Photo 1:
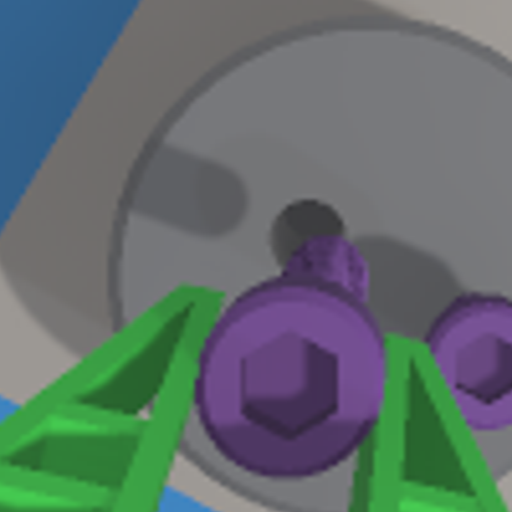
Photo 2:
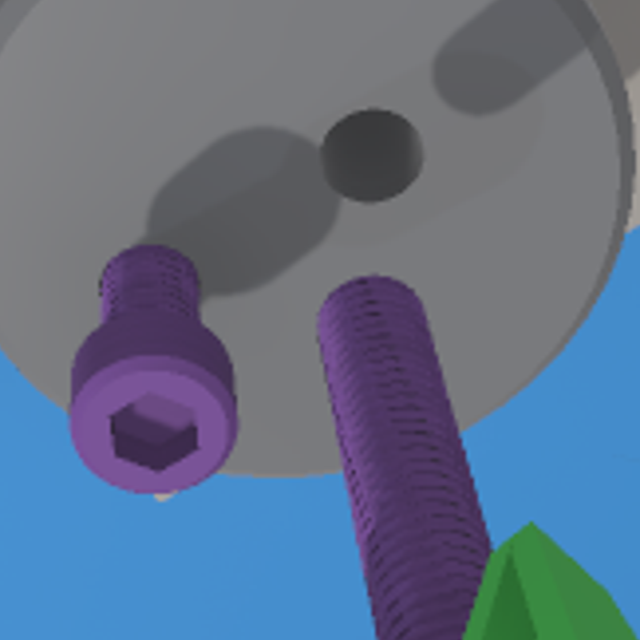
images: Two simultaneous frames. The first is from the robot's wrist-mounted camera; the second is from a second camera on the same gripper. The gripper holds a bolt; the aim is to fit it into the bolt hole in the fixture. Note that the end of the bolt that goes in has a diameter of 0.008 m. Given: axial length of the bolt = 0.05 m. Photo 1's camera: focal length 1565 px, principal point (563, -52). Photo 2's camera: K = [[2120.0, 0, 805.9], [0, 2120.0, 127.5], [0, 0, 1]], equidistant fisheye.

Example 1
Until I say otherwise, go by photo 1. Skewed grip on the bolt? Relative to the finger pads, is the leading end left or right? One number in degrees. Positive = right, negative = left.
2
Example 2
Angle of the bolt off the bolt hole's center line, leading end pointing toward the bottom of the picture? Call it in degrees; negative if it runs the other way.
0
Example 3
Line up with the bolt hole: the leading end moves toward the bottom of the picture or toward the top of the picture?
Up
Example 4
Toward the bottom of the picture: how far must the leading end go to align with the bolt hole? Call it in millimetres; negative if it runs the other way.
-1.0
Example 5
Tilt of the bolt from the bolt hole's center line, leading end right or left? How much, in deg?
Right, 1°
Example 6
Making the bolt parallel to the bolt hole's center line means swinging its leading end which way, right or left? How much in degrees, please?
Left, 1°
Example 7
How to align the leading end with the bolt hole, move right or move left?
Left
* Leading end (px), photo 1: (327, 275)
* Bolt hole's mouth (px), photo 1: (307, 237)
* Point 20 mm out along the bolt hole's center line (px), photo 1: (299, 263)
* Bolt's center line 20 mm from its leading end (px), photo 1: (315, 309)
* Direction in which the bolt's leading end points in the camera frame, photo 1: [-0.10, 0.06, 0.99]
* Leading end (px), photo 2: (370, 320)
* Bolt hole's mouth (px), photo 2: (371, 156)
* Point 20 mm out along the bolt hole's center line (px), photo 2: (400, 290)
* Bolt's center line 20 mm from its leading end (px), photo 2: (409, 487)
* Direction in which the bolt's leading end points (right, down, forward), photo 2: [-0.29, -0.44, 0.85]
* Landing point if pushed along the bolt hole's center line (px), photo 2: (344, 178)
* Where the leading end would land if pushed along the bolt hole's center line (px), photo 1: (332, 246)
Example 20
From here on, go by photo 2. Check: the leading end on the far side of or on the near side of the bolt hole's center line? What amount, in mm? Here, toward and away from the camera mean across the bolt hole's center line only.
Far side, 1.4 mm
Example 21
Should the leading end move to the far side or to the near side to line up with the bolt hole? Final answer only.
Near side
